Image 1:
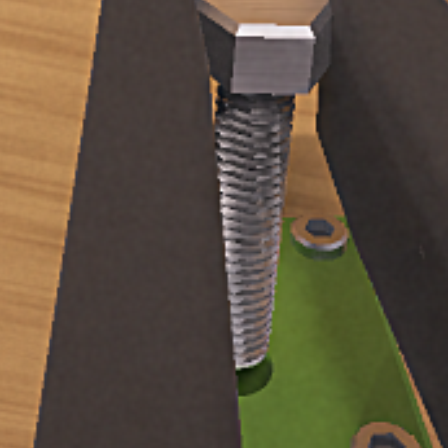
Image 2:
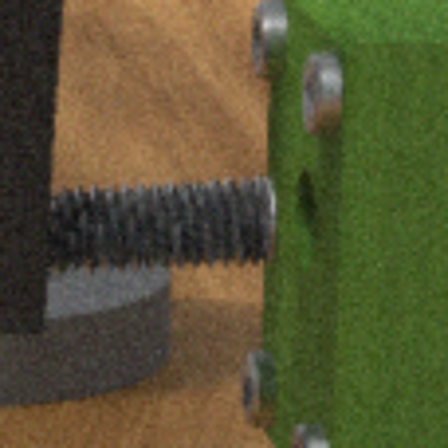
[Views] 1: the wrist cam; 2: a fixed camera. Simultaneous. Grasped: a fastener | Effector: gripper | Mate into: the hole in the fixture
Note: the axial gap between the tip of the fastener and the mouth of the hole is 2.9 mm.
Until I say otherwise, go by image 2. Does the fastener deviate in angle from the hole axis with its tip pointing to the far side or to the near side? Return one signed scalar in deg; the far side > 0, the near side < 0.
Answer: -4
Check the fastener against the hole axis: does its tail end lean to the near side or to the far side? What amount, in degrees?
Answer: 4 degrees to the far side
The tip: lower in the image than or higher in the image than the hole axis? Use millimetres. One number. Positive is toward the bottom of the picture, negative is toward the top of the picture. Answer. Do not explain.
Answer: 0.0
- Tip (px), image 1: (232, 343)
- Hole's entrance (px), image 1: (231, 363)
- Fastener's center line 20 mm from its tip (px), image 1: (246, 188)
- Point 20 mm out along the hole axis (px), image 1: (234, 217)
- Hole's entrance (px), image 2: (305, 220)
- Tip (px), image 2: (272, 220)
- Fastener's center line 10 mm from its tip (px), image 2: (156, 226)
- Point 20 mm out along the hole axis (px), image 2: (75, 224)
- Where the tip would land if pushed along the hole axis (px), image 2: (305, 220)
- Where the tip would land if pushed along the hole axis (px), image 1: (231, 363)
